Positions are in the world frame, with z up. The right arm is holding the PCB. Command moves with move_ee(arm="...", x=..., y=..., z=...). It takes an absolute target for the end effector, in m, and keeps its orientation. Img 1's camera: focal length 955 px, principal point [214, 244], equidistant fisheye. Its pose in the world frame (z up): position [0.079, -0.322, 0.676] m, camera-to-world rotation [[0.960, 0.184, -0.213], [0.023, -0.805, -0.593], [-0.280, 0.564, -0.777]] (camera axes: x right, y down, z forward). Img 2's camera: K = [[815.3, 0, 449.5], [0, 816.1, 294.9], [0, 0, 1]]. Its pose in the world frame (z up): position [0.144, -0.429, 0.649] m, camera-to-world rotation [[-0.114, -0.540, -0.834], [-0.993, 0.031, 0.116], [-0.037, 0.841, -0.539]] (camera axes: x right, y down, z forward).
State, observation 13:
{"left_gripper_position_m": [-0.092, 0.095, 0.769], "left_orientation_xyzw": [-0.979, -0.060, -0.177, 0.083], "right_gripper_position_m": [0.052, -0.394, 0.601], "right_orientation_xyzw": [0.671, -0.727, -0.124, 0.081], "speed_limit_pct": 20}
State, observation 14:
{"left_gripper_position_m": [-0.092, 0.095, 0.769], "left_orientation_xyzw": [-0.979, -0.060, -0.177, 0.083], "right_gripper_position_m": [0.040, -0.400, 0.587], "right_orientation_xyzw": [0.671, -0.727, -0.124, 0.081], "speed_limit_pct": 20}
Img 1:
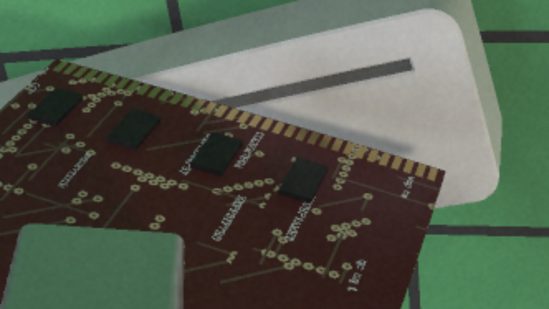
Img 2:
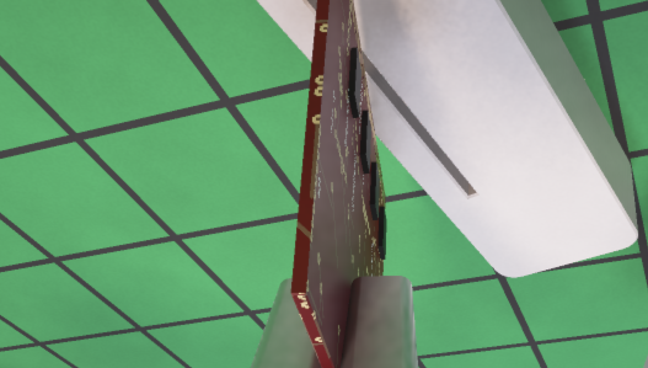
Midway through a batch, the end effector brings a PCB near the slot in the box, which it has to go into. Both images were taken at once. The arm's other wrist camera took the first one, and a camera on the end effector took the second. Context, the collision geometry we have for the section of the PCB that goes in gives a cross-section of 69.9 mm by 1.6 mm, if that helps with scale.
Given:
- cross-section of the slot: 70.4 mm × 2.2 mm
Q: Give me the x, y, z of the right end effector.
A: [0.040, -0.400, 0.587]
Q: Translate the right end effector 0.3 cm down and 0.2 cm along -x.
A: move_ee(arm="right", x=0.038, y=-0.400, z=0.584)
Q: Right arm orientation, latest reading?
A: [0.671, -0.727, -0.124, 0.081]
